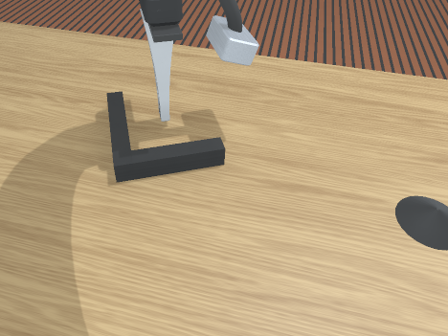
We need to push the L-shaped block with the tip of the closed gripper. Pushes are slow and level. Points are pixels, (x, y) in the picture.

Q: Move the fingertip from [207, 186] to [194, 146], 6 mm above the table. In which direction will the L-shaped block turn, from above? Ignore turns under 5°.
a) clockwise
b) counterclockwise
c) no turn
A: b
